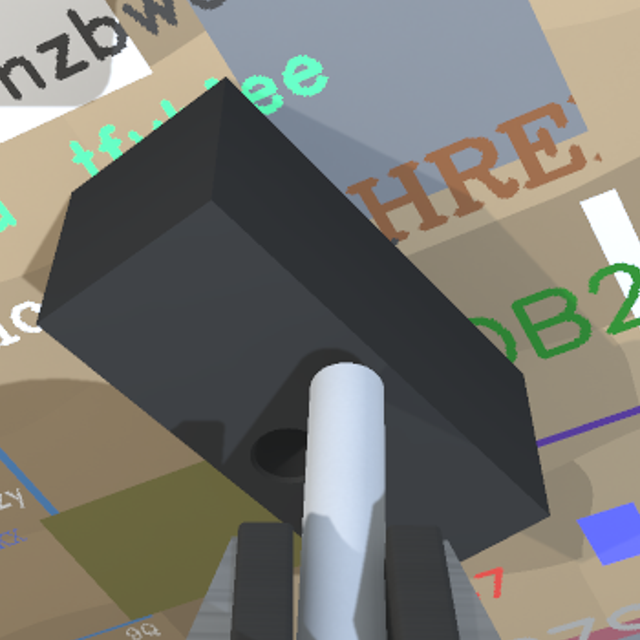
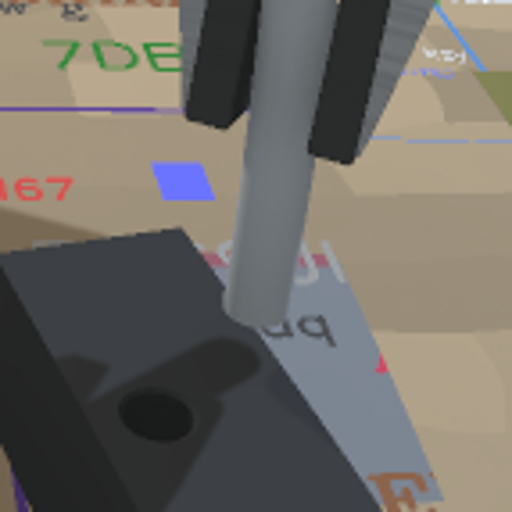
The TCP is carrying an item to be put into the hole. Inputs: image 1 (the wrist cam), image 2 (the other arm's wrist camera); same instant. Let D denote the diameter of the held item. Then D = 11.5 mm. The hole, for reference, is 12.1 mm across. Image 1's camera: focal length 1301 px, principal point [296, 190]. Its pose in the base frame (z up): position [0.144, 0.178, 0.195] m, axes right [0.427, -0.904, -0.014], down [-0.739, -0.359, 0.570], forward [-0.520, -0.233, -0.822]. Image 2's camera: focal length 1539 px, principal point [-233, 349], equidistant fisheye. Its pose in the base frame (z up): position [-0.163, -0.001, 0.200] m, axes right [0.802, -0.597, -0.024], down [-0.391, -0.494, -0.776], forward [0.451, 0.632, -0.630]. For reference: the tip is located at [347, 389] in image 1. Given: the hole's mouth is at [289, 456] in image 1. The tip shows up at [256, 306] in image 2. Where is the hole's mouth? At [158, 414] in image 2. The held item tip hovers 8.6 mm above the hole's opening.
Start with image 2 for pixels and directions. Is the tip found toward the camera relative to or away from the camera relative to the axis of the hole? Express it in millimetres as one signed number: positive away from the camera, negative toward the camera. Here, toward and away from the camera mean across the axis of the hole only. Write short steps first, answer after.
Image 2: tip at [256, 306], hole at [158, 414]
Image 1: tip at [347, 389], hole at [289, 456]
Let g be the gap along the axis, d the offset away from image 2's camera, and s the offset to the right in image 2
s ≈ 12.6 mm
In image 2 it looks 20.7 mm out along the axis: 0.76 g + 0.65 d - 0.02 s = 20.7
In image 1 it looks -10.4 mm out along the axis: 0.72 g - 0.68 d - 0.11 s = -10.4
Solving: g = 8.5 mm, d = 22.3 mm
So: +22.3
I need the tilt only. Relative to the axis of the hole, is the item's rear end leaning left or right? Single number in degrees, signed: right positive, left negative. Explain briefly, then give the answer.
Tip at [256, 306]
50 mm back along its center line: [295, 43]
If it were straight, that would be at [307, 43]
The difference has a component of 12.0 px left
At about 6.56 px/mm, that's 12.0 / 6.56 = 1.8 mm
Its rear end leans asin(1.8 / 50) = 2° that way, so its tip points right
So: -2
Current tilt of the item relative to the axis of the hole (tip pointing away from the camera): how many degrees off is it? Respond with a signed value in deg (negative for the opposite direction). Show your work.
If it were straight, the item would be seen about 54° from end-on
It's seen about 53° from end-on
Its rear end leans 54 - 53 = 1° toward the camera, so its tip points away from the camera
So: +1
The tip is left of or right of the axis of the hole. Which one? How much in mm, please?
Right, 12.6 mm
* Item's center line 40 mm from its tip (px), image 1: [342, 606]
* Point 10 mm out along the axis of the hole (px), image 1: [288, 500]
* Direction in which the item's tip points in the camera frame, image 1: [0.05, -0.59, 0.81]
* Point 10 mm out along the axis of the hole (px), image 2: [167, 366]
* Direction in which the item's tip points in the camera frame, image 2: [0.06, 0.77, 0.63]
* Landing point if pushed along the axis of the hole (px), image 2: [248, 346]
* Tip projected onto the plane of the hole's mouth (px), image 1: [346, 352]
